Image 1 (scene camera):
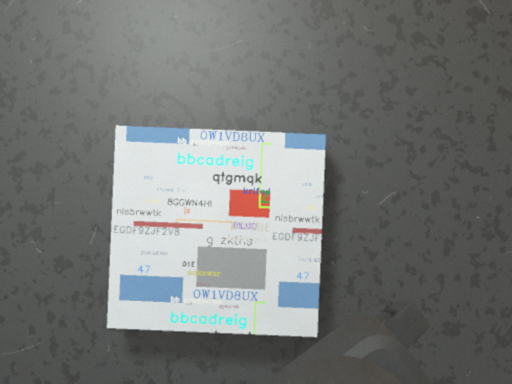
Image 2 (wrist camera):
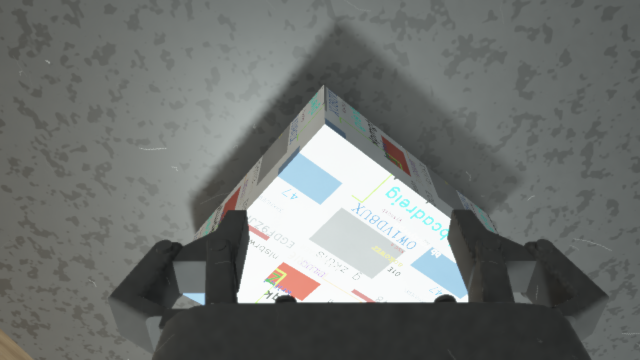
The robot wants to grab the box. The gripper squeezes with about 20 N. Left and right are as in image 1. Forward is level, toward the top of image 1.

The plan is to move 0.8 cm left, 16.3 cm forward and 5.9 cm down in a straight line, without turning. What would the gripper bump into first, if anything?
Nothing
